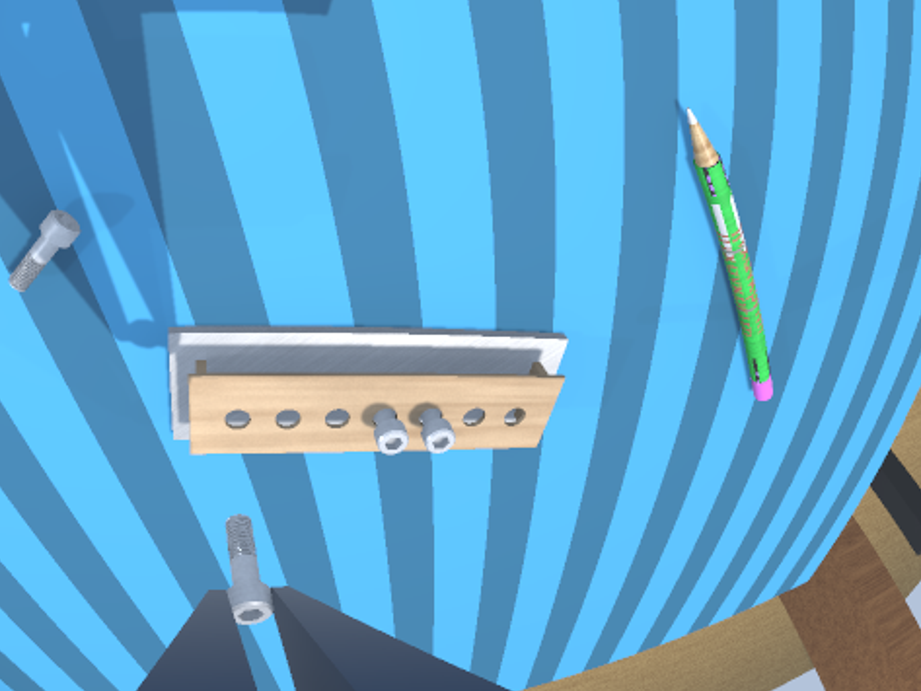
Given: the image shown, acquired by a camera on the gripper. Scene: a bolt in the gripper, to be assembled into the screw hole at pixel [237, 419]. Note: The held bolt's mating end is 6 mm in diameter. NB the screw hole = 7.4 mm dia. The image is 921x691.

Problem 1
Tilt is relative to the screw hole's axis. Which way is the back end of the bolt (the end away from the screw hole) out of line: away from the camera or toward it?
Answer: Away from the camera
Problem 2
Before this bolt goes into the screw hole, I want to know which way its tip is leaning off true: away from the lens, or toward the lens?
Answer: Toward the lens
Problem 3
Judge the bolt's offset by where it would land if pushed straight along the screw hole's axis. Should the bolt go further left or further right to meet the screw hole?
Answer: right
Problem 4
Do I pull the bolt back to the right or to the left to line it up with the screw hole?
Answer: right
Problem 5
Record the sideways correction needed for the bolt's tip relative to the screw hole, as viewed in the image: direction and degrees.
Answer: Right, 4°
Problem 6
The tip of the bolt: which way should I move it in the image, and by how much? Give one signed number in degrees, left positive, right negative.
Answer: -4°
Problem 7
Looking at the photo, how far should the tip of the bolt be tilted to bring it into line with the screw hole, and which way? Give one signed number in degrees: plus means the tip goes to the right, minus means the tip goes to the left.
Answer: 4°
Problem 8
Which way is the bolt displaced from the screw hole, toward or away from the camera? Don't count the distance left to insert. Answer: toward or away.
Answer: toward
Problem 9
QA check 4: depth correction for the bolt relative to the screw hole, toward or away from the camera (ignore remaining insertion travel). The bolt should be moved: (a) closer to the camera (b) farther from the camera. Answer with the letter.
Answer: b
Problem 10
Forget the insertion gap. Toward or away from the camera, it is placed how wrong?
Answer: Too much toward the camera
